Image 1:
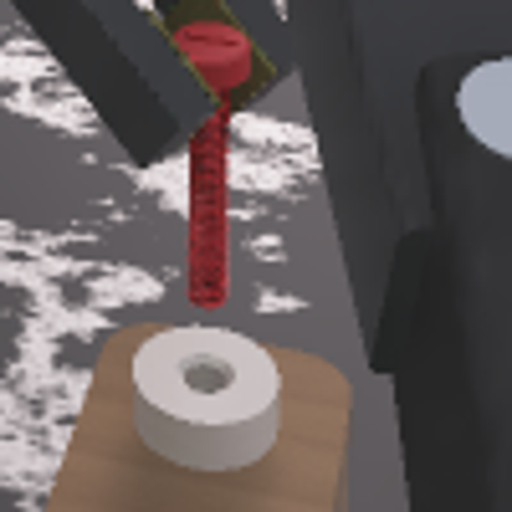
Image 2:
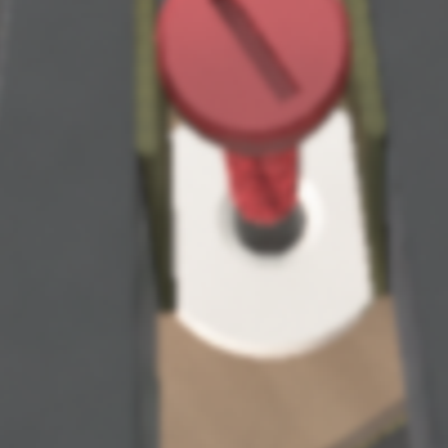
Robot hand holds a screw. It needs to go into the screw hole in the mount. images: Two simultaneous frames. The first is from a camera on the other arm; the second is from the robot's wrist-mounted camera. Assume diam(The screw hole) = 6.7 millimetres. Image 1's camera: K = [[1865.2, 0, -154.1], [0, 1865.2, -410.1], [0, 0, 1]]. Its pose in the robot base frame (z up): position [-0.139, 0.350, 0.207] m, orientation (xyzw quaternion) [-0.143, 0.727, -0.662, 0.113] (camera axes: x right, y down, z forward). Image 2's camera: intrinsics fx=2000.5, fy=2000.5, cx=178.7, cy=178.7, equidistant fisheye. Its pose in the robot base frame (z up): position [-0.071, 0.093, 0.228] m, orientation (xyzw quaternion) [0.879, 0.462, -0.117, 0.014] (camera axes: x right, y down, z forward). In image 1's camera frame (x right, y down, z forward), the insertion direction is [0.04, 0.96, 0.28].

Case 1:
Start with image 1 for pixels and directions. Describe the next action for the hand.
It's lined up and straight, so slide it straight in.
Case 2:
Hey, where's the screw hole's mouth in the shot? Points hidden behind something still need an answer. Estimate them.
(205, 373)
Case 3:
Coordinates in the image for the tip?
(207, 297)
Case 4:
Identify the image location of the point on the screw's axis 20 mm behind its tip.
(208, 182)
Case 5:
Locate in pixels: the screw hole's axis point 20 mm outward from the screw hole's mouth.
(206, 261)
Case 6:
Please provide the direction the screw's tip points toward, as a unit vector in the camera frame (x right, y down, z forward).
[0.04, 0.96, 0.28]
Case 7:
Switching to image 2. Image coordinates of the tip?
(265, 186)
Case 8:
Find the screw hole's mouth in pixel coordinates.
(269, 217)
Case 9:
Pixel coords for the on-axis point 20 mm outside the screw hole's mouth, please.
(265, 171)
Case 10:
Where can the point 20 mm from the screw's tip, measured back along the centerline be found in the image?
(260, 131)
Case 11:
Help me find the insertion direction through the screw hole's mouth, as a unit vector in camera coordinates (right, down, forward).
[0.06, 0.19, 0.98]
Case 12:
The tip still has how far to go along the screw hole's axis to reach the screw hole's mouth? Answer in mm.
13.6 mm
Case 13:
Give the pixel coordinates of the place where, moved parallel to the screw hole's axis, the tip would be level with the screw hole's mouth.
(267, 216)
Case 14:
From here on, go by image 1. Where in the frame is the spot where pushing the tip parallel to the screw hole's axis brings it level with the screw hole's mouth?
(206, 373)
